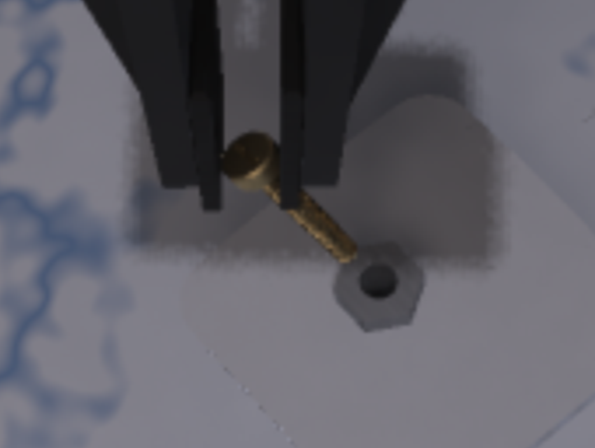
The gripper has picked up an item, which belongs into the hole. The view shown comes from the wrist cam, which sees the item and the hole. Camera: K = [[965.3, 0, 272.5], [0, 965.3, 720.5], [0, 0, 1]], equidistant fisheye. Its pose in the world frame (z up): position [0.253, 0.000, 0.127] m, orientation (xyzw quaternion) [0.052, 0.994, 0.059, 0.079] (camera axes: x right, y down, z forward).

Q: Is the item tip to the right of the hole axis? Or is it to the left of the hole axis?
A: left
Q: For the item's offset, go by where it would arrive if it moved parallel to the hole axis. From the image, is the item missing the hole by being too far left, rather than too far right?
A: Yes
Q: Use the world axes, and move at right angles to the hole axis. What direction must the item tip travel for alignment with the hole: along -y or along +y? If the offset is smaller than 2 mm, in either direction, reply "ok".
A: +y
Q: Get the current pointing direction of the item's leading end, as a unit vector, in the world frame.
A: [-0.33, 0.17, -0.93]
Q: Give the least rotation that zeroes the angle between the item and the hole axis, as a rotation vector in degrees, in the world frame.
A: [-10, -19, 0]
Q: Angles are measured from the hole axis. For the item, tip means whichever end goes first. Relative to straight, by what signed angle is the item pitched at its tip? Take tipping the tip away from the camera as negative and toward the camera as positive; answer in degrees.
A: +11.4°
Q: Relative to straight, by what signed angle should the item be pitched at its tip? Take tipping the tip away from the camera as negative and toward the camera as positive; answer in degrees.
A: -11.4°
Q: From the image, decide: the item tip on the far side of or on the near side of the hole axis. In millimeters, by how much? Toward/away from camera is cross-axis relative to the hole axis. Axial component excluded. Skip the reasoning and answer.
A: 3 mm to the far side
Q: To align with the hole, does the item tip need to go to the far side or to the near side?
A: near side
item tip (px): (346, 251)
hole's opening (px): (378, 281)
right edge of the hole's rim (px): (397, 278)
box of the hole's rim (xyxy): [359, 263, 398, 299]
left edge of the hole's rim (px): (359, 284)
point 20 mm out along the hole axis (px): (368, 215)
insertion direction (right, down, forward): [0.15, -0.12, 0.98]
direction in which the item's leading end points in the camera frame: [0.48, 0.02, 0.87]
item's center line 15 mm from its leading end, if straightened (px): (333, 199)
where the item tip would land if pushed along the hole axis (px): (348, 261)
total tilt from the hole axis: 21.9°
